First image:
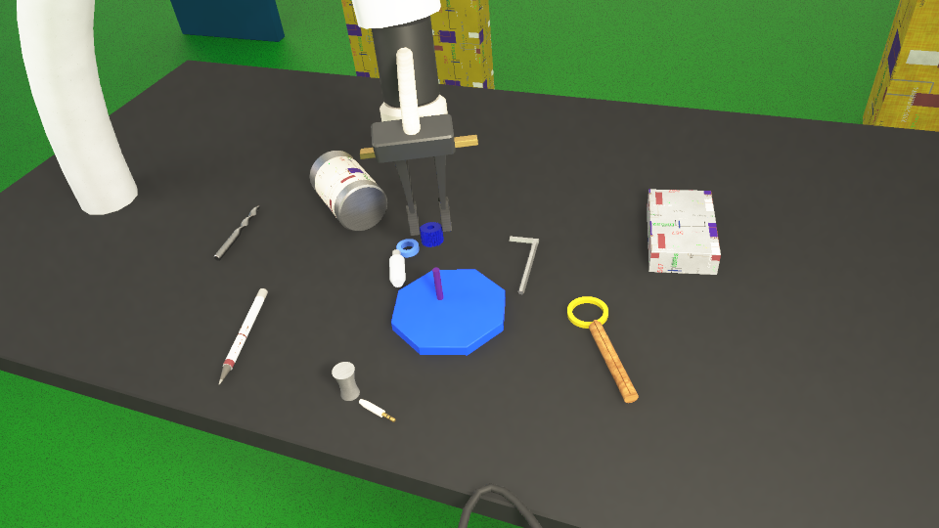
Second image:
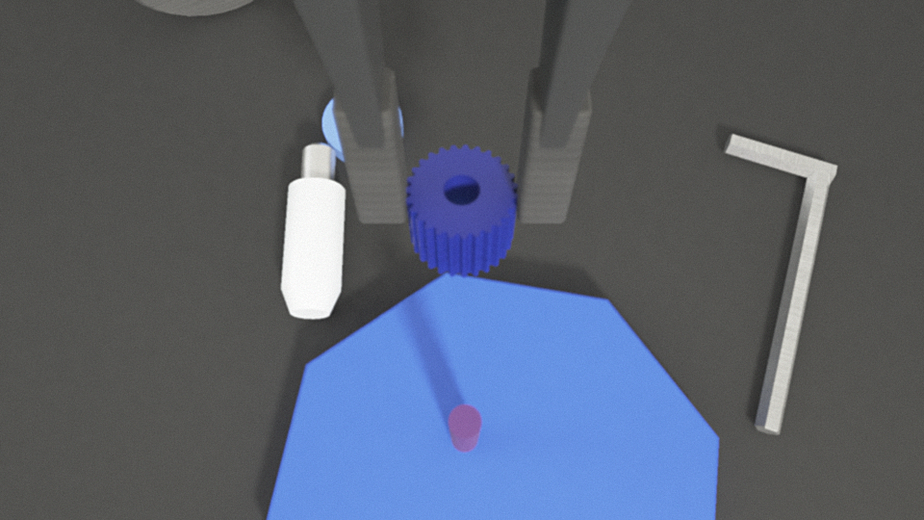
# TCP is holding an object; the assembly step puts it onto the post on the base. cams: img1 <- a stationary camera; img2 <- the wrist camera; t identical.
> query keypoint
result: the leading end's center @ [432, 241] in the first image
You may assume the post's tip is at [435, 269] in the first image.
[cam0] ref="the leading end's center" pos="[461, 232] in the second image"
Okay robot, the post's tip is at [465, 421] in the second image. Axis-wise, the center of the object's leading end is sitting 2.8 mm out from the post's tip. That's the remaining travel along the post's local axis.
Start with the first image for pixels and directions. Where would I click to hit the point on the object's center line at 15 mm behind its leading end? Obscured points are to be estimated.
[430, 228]
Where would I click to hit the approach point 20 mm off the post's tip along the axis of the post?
[433, 254]
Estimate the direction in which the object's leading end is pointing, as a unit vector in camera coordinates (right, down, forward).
[0.10, 0.84, 0.53]
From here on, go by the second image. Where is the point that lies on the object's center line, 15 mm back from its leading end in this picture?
[461, 193]
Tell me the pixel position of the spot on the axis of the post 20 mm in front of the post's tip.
[465, 408]
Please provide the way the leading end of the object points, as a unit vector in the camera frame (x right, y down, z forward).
[0.00, 0.48, 0.88]
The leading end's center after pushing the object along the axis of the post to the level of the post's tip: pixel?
[461, 236]
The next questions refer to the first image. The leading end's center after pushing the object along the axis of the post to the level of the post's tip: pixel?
[433, 243]
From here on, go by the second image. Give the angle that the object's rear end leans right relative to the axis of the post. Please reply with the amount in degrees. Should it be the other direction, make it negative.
0.0
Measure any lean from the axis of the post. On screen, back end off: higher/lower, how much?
Higher, 9.1°
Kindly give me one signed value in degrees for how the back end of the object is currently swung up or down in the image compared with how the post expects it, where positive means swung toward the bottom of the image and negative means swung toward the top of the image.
-9.1°
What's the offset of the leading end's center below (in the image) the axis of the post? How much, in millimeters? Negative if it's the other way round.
-41
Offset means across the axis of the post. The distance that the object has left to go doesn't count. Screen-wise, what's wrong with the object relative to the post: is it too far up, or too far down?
It's too far up on the screen.
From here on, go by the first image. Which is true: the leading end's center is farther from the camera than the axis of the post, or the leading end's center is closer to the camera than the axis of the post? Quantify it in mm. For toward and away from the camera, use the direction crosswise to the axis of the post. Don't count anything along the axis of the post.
Farther, 41 mm
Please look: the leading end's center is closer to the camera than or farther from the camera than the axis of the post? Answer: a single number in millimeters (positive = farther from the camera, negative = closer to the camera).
+41
